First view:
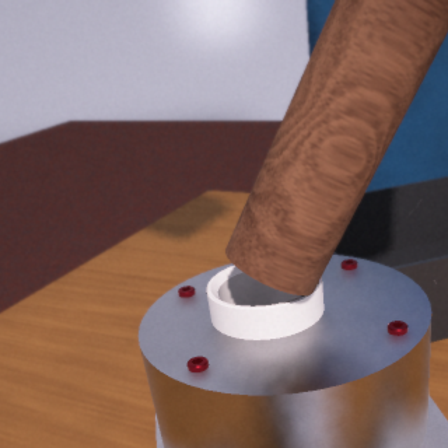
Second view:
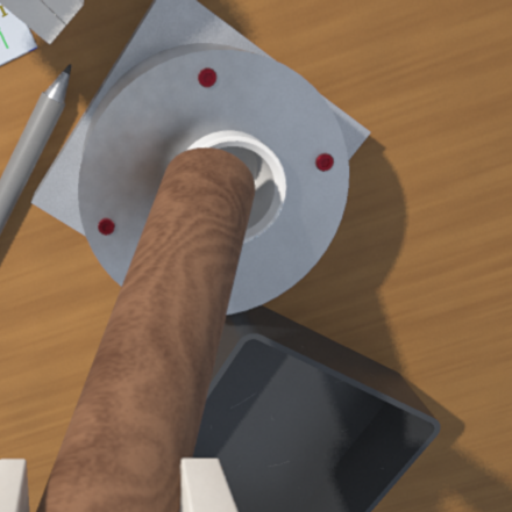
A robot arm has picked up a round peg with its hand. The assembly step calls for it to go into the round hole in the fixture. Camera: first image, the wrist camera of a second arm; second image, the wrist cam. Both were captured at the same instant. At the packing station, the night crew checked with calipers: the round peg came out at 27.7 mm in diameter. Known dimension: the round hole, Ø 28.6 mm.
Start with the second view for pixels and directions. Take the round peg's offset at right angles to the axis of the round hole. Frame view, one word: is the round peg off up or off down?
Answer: up
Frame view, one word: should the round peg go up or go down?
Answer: down
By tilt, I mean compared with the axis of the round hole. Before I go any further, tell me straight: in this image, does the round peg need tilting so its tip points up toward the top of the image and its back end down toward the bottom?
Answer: No
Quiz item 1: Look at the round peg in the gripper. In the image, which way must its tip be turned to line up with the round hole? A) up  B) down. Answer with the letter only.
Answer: B
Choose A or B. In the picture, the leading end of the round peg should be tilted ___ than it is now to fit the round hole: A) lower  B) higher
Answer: A
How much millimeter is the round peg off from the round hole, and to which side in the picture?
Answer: 8.2 mm to the left
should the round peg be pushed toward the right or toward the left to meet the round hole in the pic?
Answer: toward the right
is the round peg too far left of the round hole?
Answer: yes
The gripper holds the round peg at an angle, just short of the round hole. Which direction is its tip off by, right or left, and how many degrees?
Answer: Right, 17 degrees
